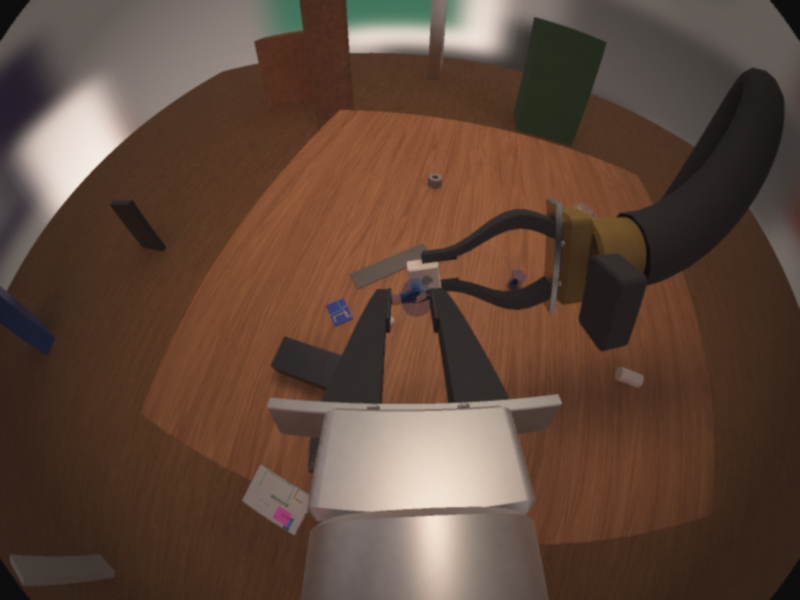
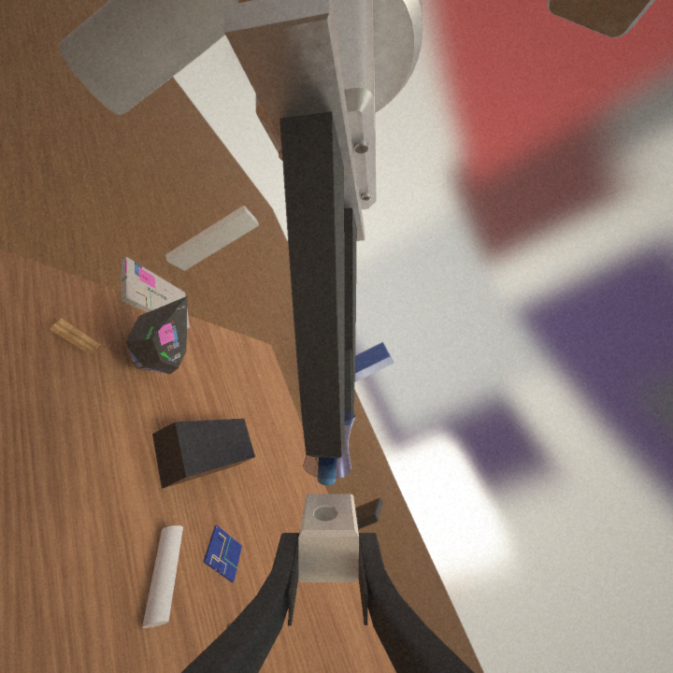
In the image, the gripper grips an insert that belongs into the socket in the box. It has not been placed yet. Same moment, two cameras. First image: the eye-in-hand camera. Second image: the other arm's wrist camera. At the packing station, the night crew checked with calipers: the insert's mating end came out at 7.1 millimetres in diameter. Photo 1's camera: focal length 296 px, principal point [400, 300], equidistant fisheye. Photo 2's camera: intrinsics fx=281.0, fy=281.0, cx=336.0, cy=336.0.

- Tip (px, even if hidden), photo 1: [415, 286]
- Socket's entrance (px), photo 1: [427, 280]
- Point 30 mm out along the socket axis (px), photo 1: [430, 301]
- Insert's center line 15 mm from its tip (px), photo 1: [416, 296]
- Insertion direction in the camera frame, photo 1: [0.00, -0.51, 0.86]
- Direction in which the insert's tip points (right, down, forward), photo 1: [0.00, -0.46, 0.89]
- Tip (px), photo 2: [326, 480]
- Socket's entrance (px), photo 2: [325, 512]
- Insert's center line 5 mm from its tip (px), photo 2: [327, 467]
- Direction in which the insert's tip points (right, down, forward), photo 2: [-0.07, 1.00, 0.02]
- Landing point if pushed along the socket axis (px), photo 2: [326, 497]
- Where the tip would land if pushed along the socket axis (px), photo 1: [414, 282]

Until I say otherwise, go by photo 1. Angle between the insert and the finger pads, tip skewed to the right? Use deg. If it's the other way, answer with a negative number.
0

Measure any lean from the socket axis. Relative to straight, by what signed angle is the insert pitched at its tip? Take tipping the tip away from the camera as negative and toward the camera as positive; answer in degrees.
-3°

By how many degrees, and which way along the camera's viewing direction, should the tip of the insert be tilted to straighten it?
3° toward the camera

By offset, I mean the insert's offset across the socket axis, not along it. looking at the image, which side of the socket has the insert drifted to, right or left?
left
